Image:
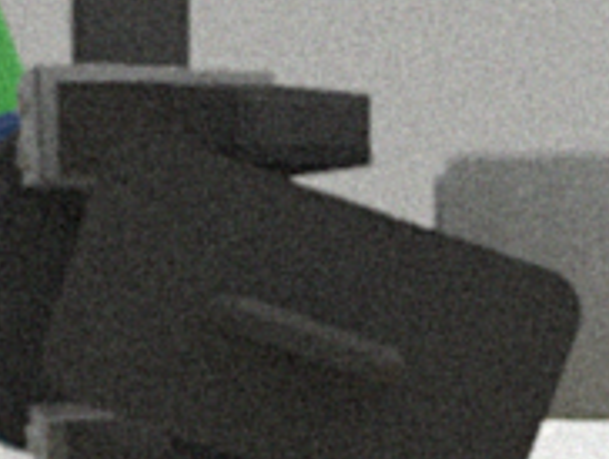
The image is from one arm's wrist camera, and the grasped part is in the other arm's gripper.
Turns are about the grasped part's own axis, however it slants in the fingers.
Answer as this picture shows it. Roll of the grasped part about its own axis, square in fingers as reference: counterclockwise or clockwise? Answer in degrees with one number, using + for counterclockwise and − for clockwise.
-19
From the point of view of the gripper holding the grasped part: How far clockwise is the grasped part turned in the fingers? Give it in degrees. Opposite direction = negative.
-19
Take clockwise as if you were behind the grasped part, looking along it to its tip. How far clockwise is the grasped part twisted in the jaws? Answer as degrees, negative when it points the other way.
-19
